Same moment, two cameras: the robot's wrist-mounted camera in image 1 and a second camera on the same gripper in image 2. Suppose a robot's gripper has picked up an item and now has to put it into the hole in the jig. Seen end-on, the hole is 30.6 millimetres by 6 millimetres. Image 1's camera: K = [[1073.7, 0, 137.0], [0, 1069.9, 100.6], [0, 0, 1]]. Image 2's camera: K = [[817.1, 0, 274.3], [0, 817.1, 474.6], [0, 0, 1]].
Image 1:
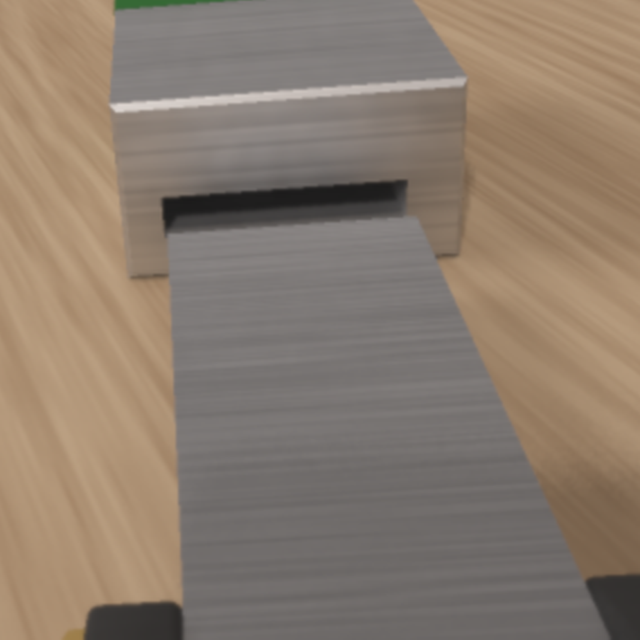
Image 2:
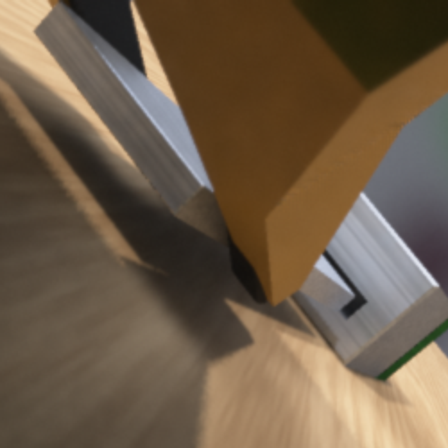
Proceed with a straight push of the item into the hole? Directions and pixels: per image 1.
Yes. It's lined up and straight, so push it straight in.

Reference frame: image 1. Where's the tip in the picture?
[291, 241]

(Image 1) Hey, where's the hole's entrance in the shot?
[284, 209]

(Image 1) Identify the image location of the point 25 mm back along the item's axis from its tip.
[324, 376]

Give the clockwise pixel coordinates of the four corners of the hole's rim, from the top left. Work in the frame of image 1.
[160, 197], [407, 179], [406, 220], [164, 238]

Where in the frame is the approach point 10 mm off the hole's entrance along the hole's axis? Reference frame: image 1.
[294, 252]

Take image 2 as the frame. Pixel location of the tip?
[302, 249]

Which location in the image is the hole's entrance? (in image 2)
[313, 256]

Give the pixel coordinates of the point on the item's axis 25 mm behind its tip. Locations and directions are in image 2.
[262, 218]

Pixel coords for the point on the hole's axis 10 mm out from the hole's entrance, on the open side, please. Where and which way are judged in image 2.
[299, 245]

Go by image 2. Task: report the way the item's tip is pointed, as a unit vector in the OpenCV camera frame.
[0.31, -0.04, 0.95]

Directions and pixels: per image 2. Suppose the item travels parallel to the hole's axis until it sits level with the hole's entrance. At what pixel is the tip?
[312, 257]

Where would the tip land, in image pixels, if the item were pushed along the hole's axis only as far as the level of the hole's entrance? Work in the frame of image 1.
[284, 210]
